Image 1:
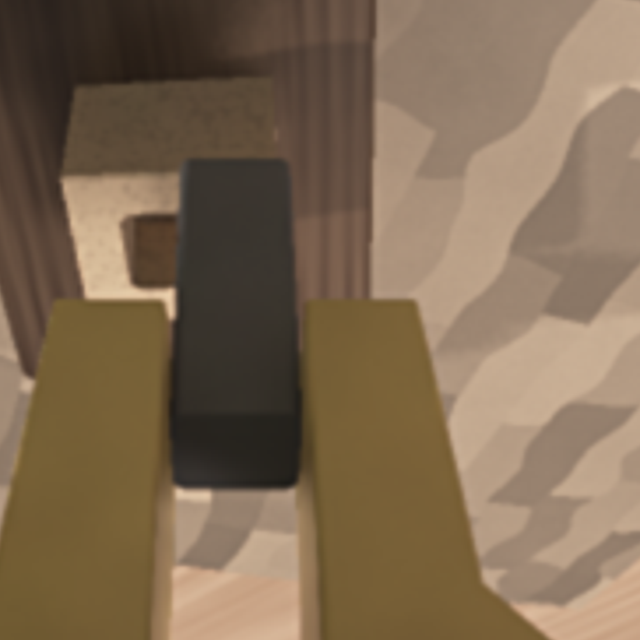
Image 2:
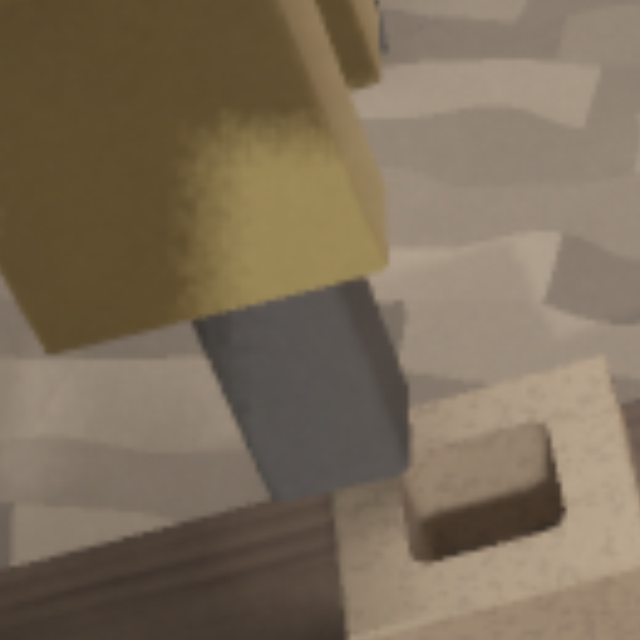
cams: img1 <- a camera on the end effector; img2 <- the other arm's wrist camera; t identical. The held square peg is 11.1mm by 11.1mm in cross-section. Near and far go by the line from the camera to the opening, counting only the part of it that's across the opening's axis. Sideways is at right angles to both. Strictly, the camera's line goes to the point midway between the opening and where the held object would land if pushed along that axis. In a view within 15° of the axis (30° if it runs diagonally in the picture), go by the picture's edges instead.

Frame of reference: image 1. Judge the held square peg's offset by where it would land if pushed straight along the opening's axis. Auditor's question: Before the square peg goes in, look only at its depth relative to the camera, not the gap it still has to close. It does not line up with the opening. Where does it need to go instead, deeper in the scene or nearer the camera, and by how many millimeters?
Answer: Deeper in the scene, 10.2 mm

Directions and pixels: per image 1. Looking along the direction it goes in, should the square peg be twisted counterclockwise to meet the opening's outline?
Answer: Yes.

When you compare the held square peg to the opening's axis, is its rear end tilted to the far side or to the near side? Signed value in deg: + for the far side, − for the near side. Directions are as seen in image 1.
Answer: 0

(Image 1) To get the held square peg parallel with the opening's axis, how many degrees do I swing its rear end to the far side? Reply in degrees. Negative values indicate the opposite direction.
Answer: 0
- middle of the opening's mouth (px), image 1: [177, 251]
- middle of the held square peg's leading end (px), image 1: [235, 199]
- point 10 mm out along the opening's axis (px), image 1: [174, 318]
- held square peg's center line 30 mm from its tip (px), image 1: [235, 432]
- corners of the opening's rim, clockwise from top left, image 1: [117, 214], [227, 209], [234, 286], [130, 290]
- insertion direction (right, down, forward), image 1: [0.00, -0.69, 0.72]
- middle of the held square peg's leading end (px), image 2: [338, 437]
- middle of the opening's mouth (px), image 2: [479, 490]
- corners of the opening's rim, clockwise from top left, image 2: [395, 457], [545, 416], [569, 525], [411, 568]
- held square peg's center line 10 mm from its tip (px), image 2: [299, 342]
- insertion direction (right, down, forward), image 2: [0.18, 0.78, 0.60]
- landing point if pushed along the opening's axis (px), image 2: [348, 460]
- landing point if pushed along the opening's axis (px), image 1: [235, 183]
